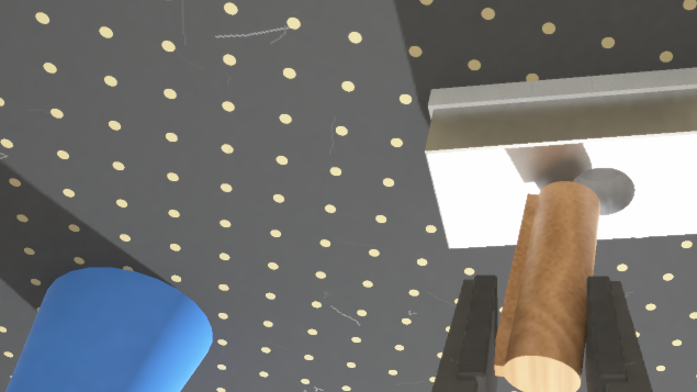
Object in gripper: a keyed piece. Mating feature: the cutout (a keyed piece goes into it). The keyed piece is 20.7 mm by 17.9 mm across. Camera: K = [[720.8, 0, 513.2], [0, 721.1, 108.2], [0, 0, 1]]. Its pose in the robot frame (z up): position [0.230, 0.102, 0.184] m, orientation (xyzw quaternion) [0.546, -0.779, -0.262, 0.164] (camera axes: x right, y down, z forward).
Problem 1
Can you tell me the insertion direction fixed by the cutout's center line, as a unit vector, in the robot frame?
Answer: [0.00, 0.00, -1.00]
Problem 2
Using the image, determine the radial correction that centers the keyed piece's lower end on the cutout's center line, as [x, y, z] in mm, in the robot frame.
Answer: [-4.0, -9.0, 0.0]
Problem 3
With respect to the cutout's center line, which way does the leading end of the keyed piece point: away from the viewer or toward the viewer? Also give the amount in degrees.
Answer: toward, 4°
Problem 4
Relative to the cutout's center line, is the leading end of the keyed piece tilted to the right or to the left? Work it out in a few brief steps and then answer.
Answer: Leading end at (568,203)
50 mm back along its center line: (543,364)
If it were straight, that would be at (575,356)
The difference has a component of 33.2 px to the left
At about 4.38 px/mm, that's 33.2 / 4.38 = 7.6 mm
Its rear end leans asin(7.6 / 50) = 9° that way, so its leading end points to the right
So: right
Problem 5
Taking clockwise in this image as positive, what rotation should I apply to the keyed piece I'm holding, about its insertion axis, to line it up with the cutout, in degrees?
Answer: -6°
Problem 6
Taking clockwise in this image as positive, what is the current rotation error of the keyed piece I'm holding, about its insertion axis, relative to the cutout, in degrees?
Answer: +6°
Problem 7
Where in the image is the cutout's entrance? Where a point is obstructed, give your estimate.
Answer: (602,192)
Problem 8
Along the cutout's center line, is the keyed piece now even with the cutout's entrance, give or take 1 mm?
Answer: no
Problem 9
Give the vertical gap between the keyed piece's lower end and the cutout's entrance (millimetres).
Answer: 5.6 mm
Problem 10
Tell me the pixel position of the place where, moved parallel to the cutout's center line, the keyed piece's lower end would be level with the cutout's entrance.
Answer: (568,189)
